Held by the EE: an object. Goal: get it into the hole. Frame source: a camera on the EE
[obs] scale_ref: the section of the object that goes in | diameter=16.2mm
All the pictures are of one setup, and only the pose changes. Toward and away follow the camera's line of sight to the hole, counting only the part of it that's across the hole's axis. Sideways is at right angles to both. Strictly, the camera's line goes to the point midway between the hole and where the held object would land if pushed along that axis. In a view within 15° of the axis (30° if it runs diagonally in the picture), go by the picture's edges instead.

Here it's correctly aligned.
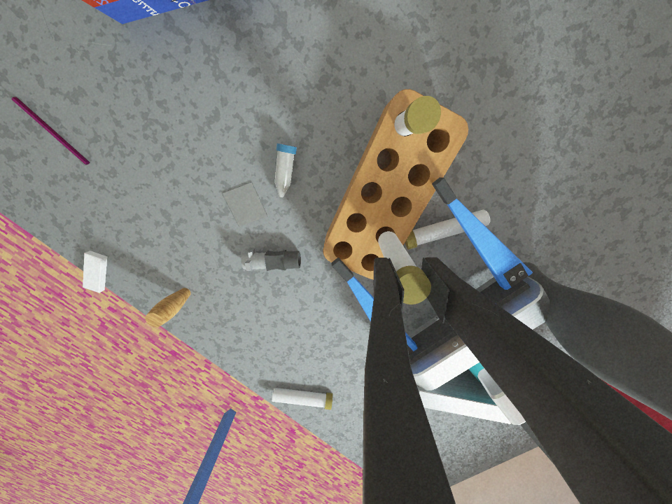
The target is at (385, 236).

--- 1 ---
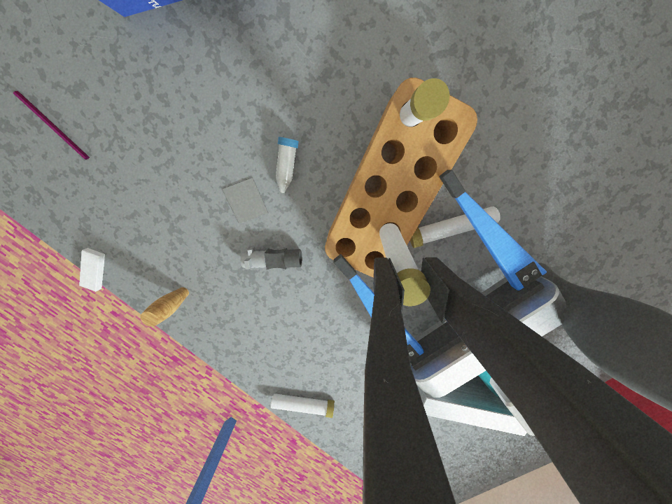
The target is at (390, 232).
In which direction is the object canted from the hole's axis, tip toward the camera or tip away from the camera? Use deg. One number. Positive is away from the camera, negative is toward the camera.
-7.5
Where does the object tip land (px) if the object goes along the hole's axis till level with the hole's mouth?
(388, 230)
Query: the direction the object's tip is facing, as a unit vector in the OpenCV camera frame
[0.02, -0.46, 0.89]
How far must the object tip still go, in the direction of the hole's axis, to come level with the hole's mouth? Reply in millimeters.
Can't tell exactly from this far: probably 0 to 22 mm. A closer look would help.

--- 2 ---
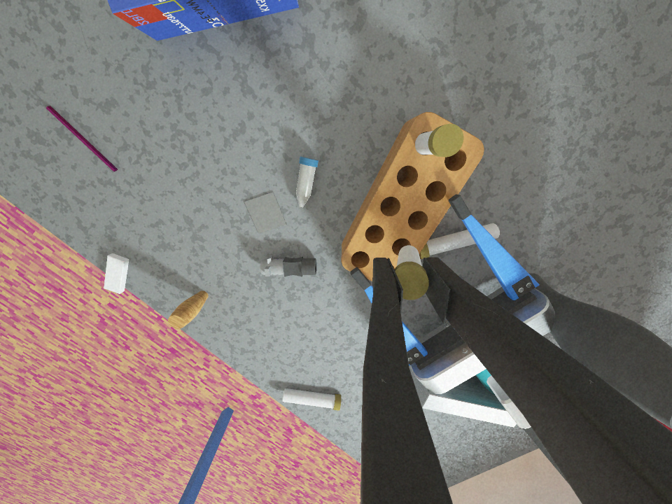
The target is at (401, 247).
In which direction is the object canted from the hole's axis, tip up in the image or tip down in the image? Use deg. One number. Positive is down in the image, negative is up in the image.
10.8
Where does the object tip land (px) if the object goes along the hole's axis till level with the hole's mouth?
(402, 245)
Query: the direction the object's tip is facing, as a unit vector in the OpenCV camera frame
[0.27, -0.16, 0.95]
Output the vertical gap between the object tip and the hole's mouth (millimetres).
22.7 mm

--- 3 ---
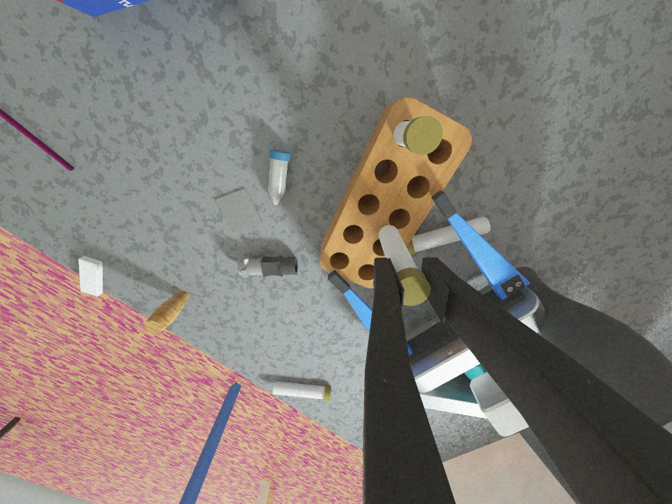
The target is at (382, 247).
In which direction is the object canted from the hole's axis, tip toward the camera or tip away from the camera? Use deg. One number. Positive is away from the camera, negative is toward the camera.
0.0
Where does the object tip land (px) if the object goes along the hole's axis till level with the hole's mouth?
(387, 232)
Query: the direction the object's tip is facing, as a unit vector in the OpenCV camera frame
[0.02, -0.44, 0.90]
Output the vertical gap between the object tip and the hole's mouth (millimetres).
3.2 mm

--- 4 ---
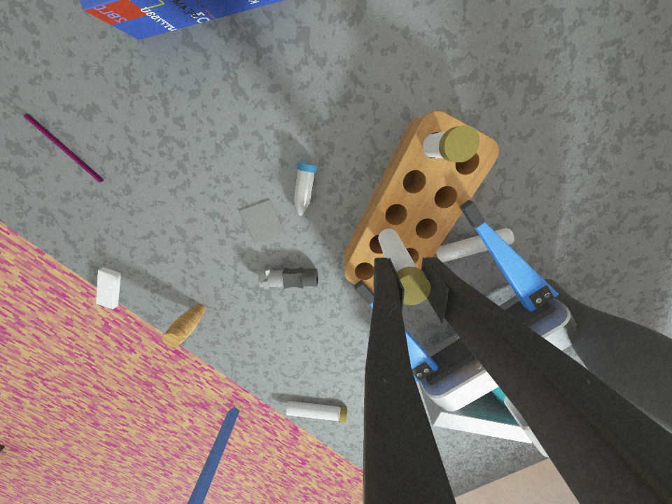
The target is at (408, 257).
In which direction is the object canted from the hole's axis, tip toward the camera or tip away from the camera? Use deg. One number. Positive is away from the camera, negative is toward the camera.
-1.3
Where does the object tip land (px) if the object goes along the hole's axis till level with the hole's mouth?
(387, 237)
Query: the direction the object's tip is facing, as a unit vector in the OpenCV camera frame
[0.02, -0.39, 0.92]
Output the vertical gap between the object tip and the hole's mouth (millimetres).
0.6 mm

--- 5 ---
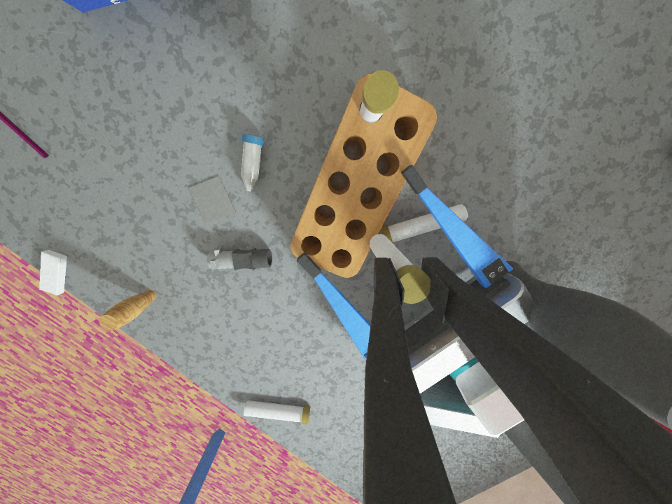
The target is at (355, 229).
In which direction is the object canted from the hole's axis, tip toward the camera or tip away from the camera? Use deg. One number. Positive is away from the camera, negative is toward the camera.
-3.0
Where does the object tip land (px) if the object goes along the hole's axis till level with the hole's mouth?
(378, 242)
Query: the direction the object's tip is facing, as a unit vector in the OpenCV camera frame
[-0.08, -0.32, 0.94]
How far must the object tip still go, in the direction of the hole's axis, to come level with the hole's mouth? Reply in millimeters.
Can't tell exactly when looking along the axis: probably 0 to 18 mm. A side view would help.

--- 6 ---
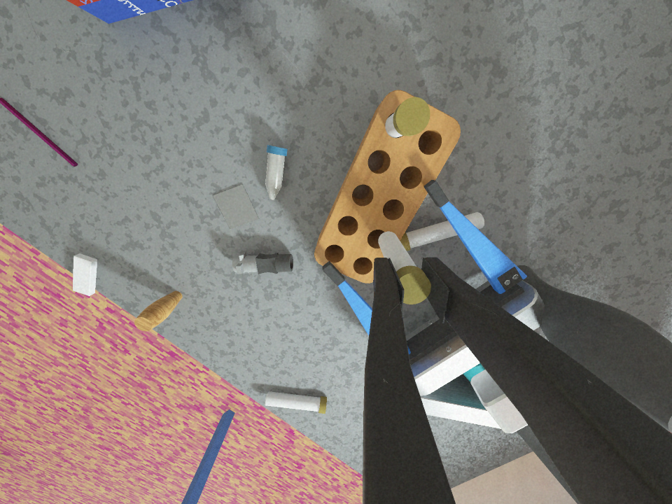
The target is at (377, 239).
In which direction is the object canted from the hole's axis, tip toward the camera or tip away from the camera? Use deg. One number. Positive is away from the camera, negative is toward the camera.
0.0
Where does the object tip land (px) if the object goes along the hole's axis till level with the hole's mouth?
(386, 237)
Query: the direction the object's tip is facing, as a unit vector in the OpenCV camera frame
[0.02, -0.36, 0.93]
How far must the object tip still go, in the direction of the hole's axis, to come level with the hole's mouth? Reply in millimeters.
Can't tell exactly from this far: probably 2 to 25 mm. A closer look would help.

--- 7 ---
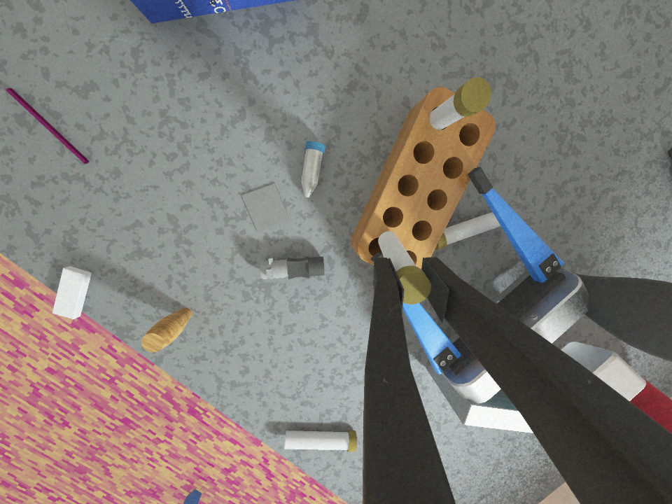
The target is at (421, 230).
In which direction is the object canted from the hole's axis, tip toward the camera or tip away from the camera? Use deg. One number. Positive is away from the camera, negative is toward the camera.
2.5
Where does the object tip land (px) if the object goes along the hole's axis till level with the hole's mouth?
(386, 239)
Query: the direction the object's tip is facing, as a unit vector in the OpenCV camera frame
[0.02, -0.36, 0.93]
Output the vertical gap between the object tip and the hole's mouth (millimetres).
2.8 mm
